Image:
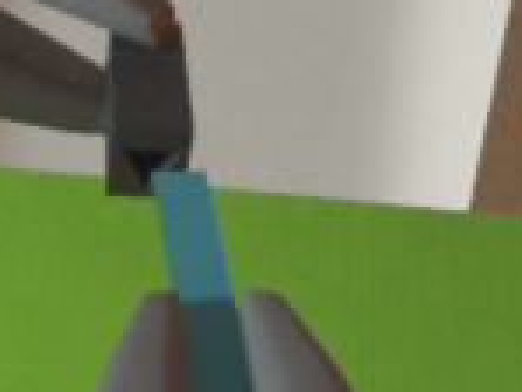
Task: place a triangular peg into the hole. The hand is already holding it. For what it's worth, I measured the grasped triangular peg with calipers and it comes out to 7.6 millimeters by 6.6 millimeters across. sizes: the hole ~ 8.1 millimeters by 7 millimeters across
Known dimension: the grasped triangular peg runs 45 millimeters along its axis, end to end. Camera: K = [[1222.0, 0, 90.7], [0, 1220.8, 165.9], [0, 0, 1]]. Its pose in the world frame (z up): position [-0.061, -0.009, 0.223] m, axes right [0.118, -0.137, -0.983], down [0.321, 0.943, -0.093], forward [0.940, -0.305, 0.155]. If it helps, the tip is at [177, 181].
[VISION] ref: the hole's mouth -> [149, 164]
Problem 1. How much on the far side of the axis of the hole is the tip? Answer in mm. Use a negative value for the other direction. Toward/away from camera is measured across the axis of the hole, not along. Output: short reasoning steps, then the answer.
Tip at [177, 181], hole at [149, 164]
Gap along the axis ≈ 6.2 mm
Pushed straight in, it lands at [174, 155]
Its miss has a component of 6.9 px closer to the camera
Scale that way ≈ 5.4 px/mm
Offset = 6.9 / 5.4 = 1.3 mm
=> -1.3
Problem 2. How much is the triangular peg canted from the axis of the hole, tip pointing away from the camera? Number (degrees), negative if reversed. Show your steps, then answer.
If it were straight, the triangular peg would be seen about 39° from end-on
It's seen about 40° from end-on
Its tail end leans 40 - 39 = 1° farther from the camera, so its tip points closer to the camera
=> -1
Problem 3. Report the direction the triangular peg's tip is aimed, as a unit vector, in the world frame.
[0.53, -0.82, 0.24]
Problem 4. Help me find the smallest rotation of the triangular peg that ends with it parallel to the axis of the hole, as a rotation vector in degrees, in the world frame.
[3, 2, 1]
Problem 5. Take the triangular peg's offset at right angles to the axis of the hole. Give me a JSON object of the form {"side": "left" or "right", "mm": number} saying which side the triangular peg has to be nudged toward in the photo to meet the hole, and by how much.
{"side": "left", "mm": 3.8}
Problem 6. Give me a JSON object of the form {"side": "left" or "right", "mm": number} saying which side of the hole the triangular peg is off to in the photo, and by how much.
{"side": "right", "mm": 3.8}
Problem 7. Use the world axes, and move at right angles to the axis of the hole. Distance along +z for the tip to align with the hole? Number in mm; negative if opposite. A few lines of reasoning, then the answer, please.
Move right ≈ -3.8 mm, along [0.04, -0.20, -0.98]
Move farther from the camera ≈ 1.3 mm, along [0.84, 0.54, -0.08]
z: -3.8 × -0.98 + 1.3 × -0.08 = 3.6 mm
=> 3.6
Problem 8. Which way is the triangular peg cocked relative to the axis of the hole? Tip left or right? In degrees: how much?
3 degrees left
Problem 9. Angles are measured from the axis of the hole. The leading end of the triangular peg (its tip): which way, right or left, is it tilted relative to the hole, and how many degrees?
Left, 3°
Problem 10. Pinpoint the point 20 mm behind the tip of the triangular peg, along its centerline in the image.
[195, 279]
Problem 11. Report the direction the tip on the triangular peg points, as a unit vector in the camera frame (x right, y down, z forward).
[-0.07, -0.62, 0.78]
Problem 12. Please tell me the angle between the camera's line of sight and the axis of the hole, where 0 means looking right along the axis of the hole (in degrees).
38
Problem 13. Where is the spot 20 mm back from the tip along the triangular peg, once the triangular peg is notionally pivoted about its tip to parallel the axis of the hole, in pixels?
[186, 279]
